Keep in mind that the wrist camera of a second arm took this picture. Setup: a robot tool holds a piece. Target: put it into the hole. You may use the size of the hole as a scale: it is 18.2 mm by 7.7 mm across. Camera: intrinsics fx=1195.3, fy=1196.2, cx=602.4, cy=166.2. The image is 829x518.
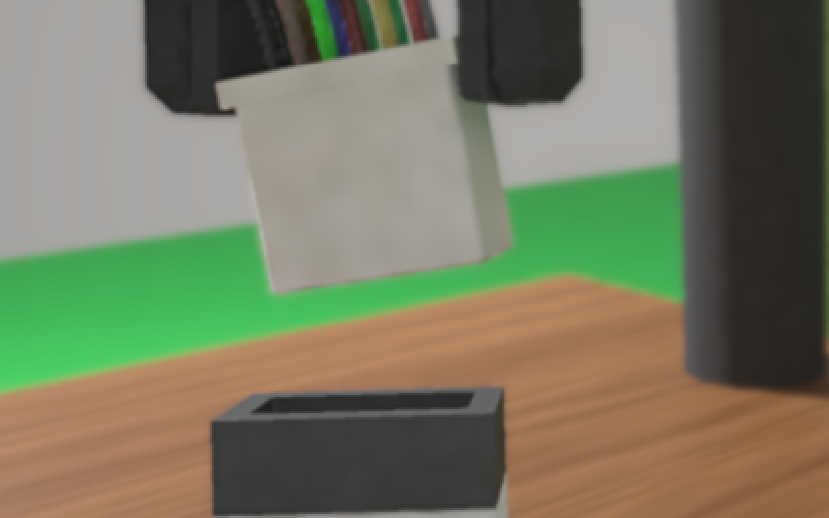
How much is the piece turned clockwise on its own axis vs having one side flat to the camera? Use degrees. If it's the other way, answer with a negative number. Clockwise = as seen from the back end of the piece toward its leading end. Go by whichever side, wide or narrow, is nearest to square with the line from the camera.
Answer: 25
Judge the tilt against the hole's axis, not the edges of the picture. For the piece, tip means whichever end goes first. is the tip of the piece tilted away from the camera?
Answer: yes
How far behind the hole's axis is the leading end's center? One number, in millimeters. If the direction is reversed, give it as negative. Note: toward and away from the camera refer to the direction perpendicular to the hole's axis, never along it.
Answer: -9.5
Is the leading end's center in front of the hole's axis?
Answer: yes
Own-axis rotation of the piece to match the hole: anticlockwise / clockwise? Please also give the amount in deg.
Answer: anticlockwise, 15°
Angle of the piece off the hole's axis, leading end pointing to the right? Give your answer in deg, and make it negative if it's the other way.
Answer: 9
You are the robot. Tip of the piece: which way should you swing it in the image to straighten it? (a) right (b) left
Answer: b
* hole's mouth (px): (366, 402)
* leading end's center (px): (394, 271)
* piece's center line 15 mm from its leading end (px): (358, 82)
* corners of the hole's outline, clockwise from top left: (247, 414), (271, 396), (476, 391), (467, 408)
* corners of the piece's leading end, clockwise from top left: (268, 296), (313, 278), (516, 247), (485, 263)
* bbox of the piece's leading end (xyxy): [268, 247, 516, 296]
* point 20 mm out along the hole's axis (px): (360, 169)
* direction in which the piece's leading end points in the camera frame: [0.18, 0.98, 0.05]
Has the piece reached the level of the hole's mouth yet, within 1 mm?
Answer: no
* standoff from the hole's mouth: 11.9 mm
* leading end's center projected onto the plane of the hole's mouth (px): (398, 422)
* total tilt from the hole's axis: 9°
